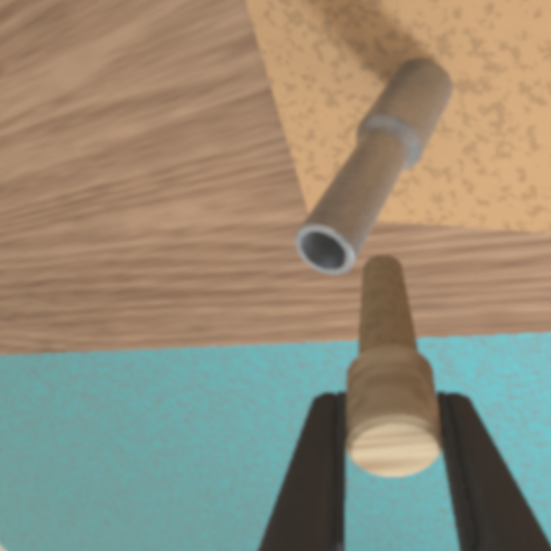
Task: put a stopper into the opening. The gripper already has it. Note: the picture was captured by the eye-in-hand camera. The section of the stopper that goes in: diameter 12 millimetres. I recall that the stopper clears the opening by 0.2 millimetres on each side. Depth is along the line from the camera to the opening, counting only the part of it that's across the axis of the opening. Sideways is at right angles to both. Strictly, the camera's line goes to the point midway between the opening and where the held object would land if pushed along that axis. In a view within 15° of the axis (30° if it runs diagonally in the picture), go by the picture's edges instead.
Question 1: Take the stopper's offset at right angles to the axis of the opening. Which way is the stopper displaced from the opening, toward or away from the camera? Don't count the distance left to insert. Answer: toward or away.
toward
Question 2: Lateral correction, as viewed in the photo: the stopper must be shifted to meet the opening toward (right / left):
Left
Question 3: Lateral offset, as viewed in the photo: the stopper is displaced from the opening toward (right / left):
Right
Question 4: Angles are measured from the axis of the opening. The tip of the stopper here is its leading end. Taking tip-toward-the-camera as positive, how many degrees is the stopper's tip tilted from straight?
-11 degrees
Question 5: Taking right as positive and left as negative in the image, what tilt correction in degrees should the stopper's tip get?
19°
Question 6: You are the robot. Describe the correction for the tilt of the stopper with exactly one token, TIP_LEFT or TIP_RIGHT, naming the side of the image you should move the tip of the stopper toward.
TIP_RIGHT
